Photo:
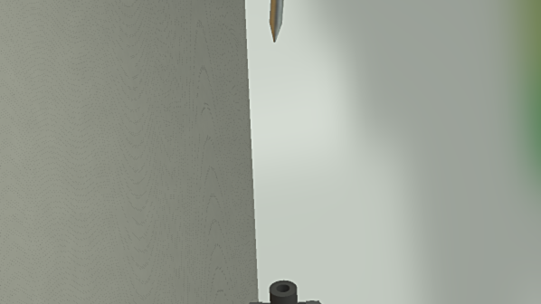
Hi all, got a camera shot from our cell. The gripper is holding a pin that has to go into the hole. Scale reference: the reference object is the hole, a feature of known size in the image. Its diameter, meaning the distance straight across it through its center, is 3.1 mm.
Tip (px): (274, 42)
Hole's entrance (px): (283, 288)
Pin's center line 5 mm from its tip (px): (276, 15)
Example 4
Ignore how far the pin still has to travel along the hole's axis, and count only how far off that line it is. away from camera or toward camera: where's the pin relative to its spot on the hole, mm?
away from camera, 2.4 mm
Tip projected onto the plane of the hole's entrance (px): (284, 282)
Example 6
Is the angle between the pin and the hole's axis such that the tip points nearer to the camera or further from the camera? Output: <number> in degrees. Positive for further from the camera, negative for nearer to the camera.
1
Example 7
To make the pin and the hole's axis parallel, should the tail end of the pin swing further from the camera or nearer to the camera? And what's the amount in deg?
Further, 1°
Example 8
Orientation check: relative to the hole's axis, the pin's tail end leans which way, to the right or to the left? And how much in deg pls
Right, 6°
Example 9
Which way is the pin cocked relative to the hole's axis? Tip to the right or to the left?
Left
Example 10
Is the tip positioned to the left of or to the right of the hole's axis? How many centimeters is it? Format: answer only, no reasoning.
Right, 0.04 cm
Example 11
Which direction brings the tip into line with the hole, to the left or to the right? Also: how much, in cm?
Left, 0.04 cm
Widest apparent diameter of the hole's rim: 14 px
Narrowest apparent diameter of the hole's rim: 8 px
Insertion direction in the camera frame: [0.05, 0.86, 0.51]
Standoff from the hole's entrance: 5.52 cm
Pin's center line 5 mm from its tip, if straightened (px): (273, 15)
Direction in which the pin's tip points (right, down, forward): [-0.06, 0.85, 0.53]
